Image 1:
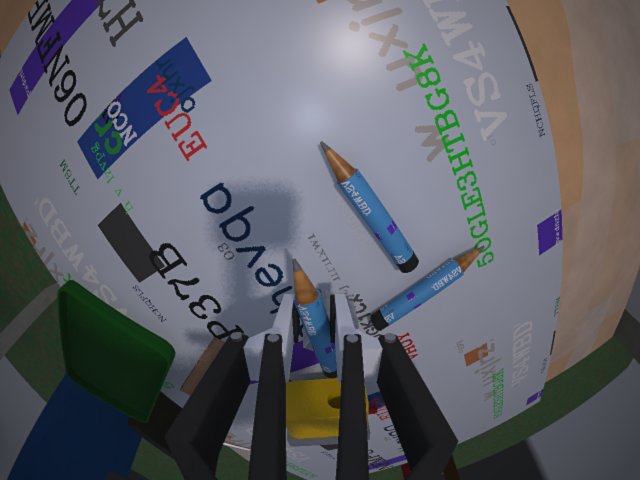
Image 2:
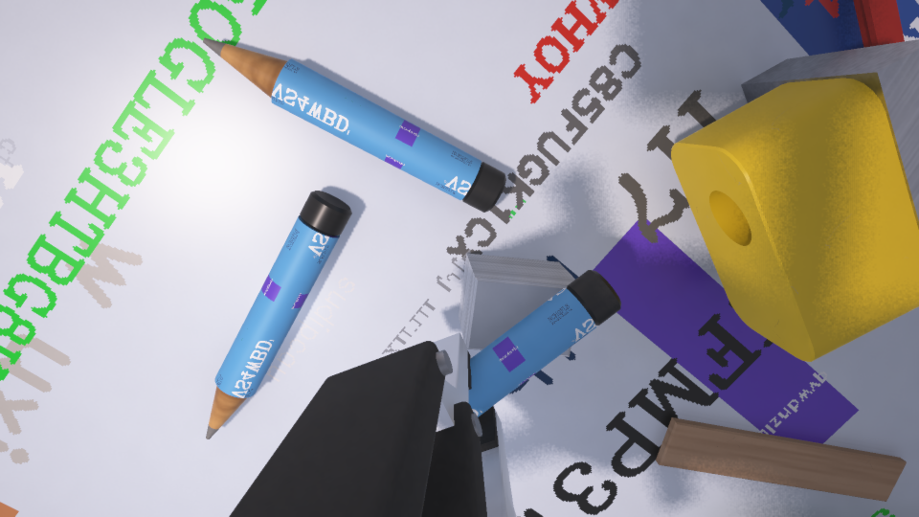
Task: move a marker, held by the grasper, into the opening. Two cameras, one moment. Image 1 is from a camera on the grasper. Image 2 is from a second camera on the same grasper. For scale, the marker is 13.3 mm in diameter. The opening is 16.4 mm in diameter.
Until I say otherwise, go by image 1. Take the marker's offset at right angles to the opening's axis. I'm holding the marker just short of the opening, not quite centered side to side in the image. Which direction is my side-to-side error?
Leftward.
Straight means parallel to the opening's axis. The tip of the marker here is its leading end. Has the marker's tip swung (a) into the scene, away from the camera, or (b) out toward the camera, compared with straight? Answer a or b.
a
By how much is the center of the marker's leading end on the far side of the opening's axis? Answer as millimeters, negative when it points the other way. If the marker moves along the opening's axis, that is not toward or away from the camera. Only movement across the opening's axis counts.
0.1
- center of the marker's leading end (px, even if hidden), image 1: (333, 370)
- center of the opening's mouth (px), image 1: (338, 399)
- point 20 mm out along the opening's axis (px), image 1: (336, 384)
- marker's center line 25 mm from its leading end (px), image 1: (325, 348)
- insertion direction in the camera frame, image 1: [0.11, 0.90, 0.42]
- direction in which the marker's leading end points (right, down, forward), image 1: [0.22, 0.83, 0.51]
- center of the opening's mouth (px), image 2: (729, 218)
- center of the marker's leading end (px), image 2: (606, 287)
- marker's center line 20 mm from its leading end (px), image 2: (546, 332)
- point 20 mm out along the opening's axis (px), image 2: (660, 255)
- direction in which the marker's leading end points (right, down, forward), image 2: [0.80, -0.60, 0.01]
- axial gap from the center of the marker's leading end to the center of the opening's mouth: 36.2 mm
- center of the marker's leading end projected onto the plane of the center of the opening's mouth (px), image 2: (730, 221)
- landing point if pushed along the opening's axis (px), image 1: (337, 399)
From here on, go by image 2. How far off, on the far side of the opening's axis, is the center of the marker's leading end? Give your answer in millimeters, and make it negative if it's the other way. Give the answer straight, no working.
0.5
